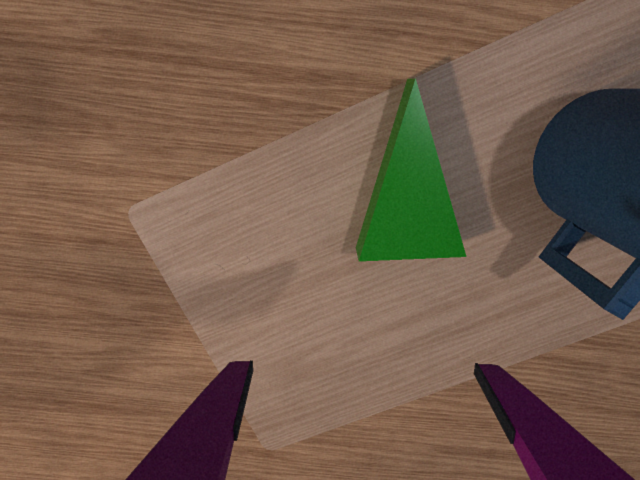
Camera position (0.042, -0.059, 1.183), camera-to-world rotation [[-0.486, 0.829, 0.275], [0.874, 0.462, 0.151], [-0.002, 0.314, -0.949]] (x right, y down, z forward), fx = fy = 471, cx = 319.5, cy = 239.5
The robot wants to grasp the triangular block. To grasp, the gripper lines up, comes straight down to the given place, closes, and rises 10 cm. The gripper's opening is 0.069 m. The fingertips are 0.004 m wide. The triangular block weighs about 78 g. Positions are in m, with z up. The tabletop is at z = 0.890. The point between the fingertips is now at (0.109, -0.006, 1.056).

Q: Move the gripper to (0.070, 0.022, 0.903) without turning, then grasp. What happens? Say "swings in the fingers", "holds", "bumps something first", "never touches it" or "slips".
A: holds
